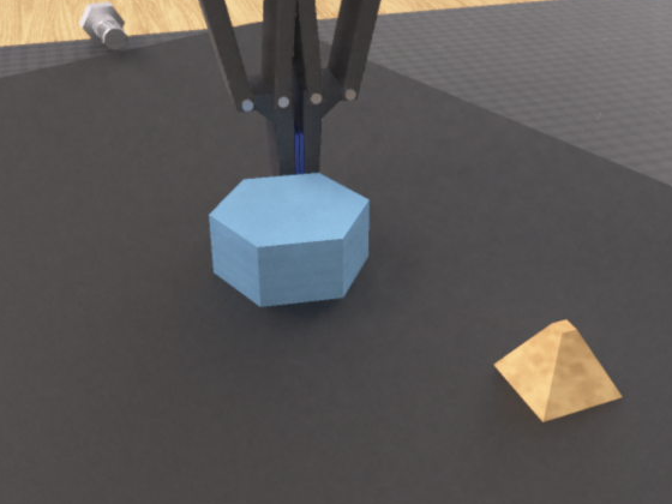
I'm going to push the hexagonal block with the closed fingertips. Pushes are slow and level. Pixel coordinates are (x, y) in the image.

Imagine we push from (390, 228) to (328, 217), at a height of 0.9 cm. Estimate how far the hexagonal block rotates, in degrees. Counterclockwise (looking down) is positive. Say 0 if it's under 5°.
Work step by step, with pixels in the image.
In the image, it goes mostly left.
The center of mass is at (291, 236). Projected to the push's height, it's at (291, 244).
The push's line passes above the center of mass.
Pushing left, above the center of mass, turns it counterclockwise.
Answer: 24
